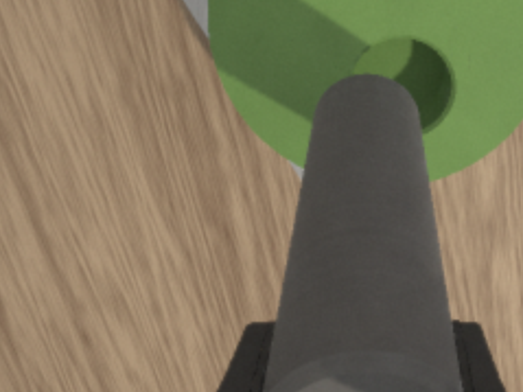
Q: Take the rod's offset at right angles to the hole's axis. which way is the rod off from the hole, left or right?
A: left
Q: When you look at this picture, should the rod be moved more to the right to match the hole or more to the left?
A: right
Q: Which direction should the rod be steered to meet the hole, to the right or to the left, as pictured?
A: It should be steered to the right.
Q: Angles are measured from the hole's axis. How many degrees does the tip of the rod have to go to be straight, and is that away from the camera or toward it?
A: 7°, away from the camera
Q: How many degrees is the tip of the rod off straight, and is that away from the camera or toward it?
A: 7°, toward the camera
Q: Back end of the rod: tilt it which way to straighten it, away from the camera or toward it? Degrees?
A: Toward the camera, 7°
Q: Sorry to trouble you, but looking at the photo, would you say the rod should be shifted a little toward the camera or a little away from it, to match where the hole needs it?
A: toward
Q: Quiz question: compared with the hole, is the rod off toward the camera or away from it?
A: Away from it
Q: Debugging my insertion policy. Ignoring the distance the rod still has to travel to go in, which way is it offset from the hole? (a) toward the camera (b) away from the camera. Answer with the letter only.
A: b
